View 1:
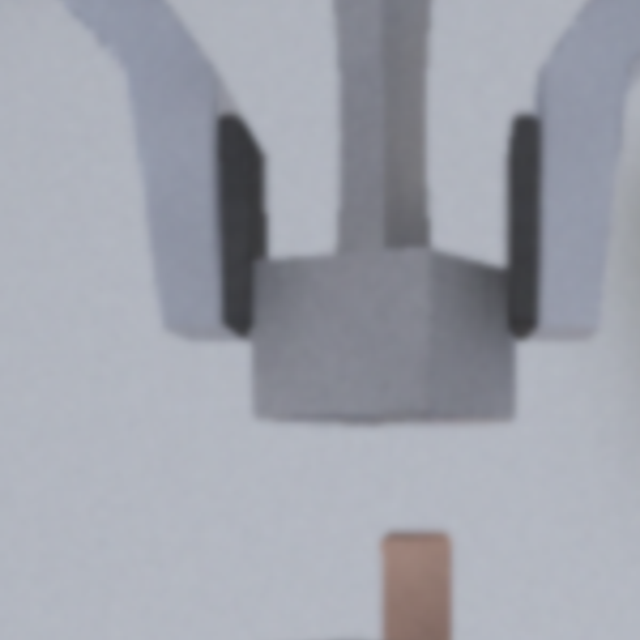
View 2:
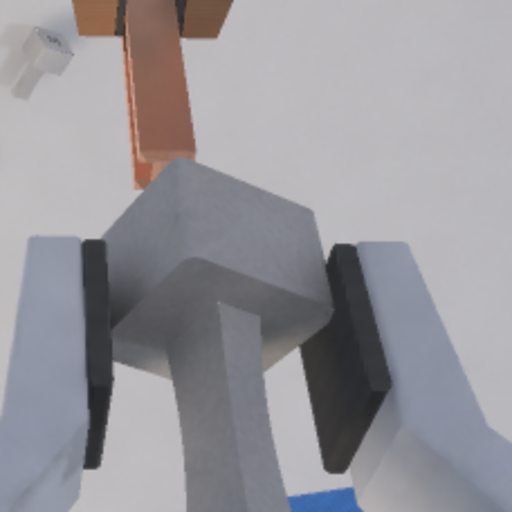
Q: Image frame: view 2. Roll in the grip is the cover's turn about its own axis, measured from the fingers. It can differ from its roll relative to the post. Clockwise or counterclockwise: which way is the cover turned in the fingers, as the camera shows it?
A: clockwise

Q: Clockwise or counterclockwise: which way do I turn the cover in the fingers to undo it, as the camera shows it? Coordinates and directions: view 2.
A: counterclockwise

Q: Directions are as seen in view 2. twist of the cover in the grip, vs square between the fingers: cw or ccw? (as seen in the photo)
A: cw

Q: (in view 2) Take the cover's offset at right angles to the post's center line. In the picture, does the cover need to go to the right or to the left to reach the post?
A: It needs to go to the left.

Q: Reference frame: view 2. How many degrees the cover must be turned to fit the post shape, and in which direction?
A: 27° counterclockwise

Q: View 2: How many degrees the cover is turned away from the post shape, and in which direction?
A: 27° clockwise
